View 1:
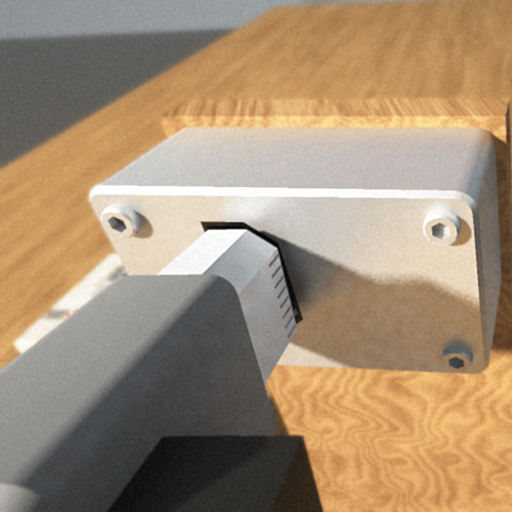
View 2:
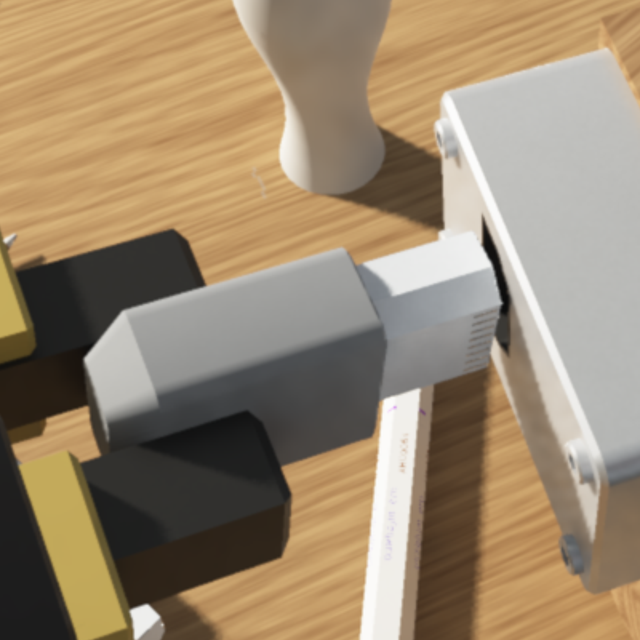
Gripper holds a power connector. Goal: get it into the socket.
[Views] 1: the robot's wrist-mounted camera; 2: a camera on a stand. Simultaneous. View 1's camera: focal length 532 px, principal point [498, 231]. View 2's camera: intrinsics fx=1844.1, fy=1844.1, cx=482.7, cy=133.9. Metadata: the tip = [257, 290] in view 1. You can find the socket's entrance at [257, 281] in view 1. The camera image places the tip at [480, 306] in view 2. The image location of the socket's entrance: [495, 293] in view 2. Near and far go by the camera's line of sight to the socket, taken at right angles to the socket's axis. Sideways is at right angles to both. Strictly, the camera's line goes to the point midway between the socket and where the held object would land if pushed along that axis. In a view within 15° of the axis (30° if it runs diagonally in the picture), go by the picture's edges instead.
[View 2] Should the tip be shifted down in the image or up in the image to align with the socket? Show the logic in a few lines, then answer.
Tip at [480, 306], socket at [495, 293]
Gap along the axis ≈ 2.8 mm
Pushed straight in, it lands at [499, 300]
Its miss has a component of 7.7 px down in the image
Scale that way ≈ 7.25 px/mm
Offset = 7.7 / 7.25 = 1.1 mm
Answer: up
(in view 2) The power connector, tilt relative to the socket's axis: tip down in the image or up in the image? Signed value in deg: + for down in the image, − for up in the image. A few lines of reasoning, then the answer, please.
Tip at [480, 306]
50 mm back along its center line: [127, 415]
If it were straight, that would be at [123, 413]
The difference has a component of 3.6 px down in the image
At about 7.69 px/mm, that's 3.6 / 7.69 = 0.5 mm
Its rear end leans asin(0.5 / 50) = 1° that way, so its tip points up in the image
Answer: -1
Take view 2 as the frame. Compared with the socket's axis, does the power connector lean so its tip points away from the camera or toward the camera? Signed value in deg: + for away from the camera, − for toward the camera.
8
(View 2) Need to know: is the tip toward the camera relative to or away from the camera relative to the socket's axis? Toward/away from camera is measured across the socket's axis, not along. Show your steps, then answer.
View 2: tip at [480, 306], socket at [495, 293]
View 1: tip at [257, 290], socket at [257, 281]
Let g be the gap along the axis, d the offset away from view 2's camera, and s the offset downward in view 2
s ≈ 1.1 mm
In view 2 it looks 2.6 mm out along the axis: 0.98 g + 0.17 d = 2.6
In view 1 it looks 1.1 mm out along the axis: 0.75 g + 0.65 d - 0.14 s = 1.1
Solving: g = 2.9 mm, d = -1.4 mm
Answer: toward
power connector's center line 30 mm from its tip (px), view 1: [146, 432]
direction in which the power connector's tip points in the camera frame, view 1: [0.02, -0.45, 0.90]
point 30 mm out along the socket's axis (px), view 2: [287, 355]
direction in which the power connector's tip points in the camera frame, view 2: [0.91, -0.25, 0.33]
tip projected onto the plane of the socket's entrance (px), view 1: [265, 279]
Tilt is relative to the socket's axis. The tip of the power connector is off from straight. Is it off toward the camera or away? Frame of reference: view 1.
away
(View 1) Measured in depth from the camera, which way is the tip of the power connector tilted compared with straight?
Away from the camera
